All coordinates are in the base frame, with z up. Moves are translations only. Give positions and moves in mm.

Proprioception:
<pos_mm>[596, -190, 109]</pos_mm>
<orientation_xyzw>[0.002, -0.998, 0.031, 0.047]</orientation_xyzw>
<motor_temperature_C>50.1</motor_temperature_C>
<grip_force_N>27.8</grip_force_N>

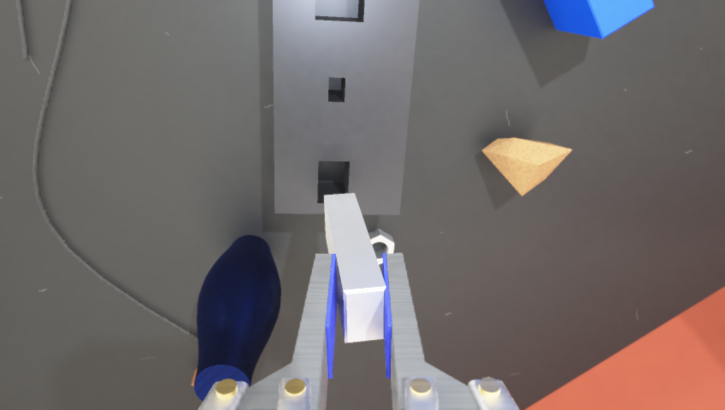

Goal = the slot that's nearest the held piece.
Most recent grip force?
27.8 N
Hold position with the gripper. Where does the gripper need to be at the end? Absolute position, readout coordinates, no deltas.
[596, -190, 109]
